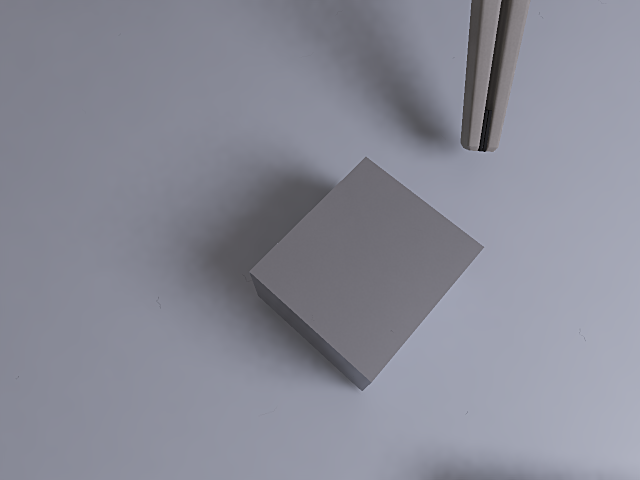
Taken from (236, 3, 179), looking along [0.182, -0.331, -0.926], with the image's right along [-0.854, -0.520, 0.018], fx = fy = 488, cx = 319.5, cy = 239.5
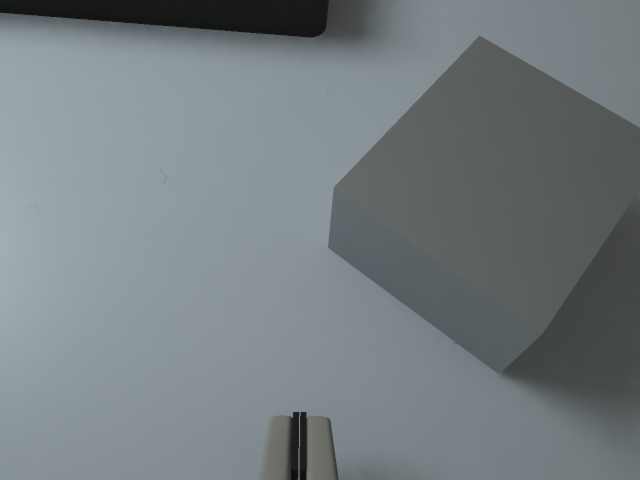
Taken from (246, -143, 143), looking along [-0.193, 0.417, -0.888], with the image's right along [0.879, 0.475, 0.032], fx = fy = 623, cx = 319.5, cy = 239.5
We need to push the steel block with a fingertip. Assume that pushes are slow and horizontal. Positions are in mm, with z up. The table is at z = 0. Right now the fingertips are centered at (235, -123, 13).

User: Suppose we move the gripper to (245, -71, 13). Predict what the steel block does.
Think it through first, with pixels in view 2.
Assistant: The push goes from (299, 435) to (446, 253).
In view 2, it goes mostly up.
The center of mass is at (488, 199). Projected to the push's height, it's at (486, 203).
The push's line passes through the center of mass.
Pushing up, through the center of mass, slides it with almost no turn.
Answer: It slides along with almost no turn.

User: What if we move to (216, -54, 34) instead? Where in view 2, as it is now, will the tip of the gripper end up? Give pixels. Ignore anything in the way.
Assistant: (378, 95)

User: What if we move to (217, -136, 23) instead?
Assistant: (179, 438)
